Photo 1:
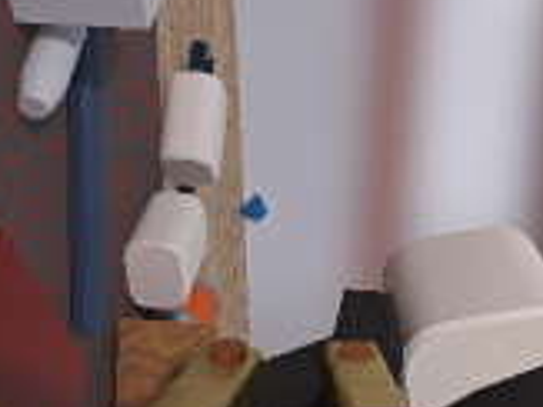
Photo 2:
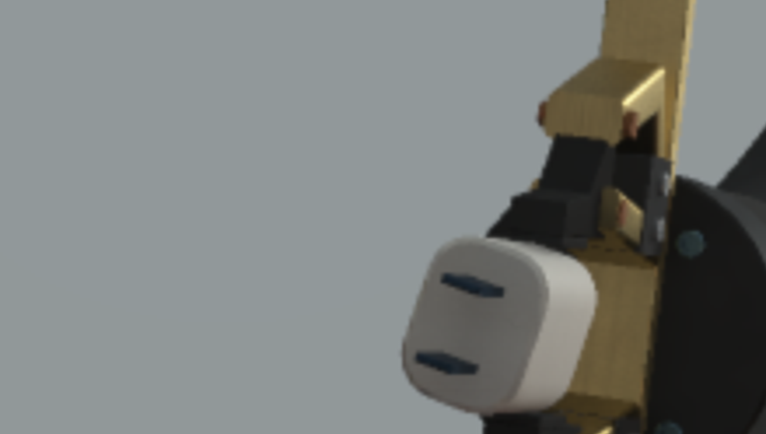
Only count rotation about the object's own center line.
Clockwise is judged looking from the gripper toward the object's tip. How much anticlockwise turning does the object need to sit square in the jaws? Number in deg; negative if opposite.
-12
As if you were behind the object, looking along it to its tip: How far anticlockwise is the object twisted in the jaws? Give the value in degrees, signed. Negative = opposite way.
12
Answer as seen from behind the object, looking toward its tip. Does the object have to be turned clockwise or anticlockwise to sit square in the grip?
clockwise
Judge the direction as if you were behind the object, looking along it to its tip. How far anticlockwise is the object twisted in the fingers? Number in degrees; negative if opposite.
12
